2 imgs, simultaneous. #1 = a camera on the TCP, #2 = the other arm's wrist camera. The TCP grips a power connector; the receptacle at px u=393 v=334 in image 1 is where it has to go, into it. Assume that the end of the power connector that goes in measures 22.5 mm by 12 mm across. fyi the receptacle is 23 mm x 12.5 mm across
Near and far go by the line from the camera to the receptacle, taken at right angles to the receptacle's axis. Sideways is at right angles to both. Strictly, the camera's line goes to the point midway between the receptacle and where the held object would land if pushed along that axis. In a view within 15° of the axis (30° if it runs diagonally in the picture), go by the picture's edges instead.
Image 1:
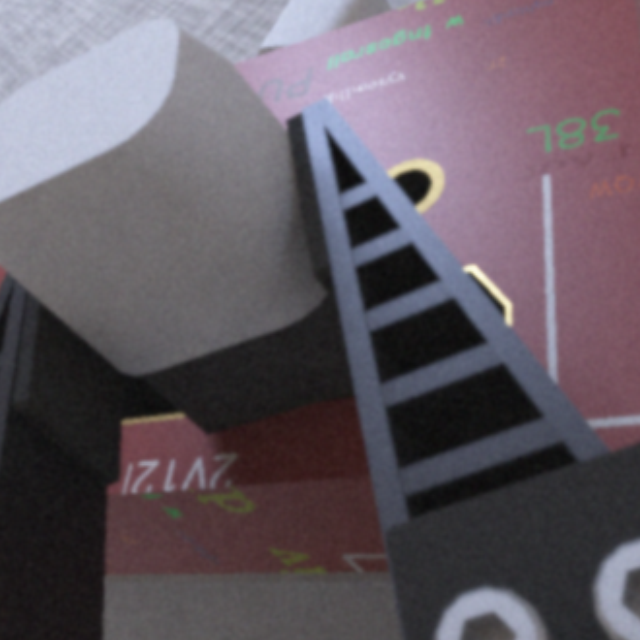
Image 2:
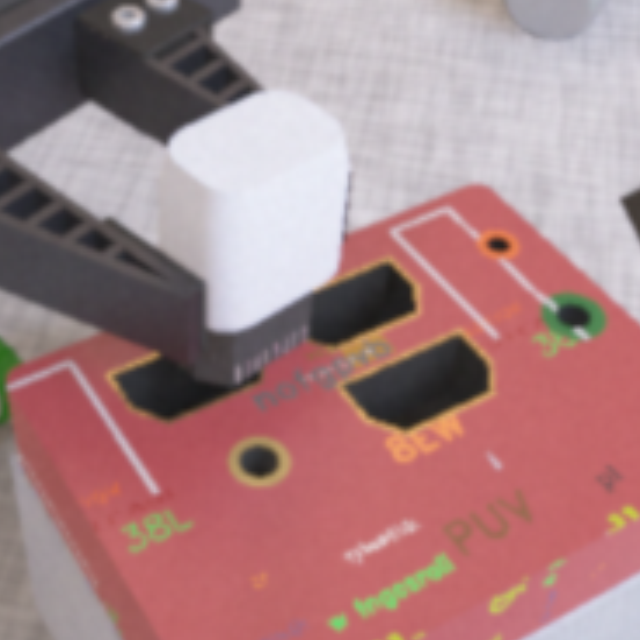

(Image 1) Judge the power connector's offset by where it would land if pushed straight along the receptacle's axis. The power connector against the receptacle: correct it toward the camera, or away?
toward the camera
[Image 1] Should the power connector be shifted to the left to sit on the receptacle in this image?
No
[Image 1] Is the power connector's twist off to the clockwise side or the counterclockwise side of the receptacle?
counterclockwise
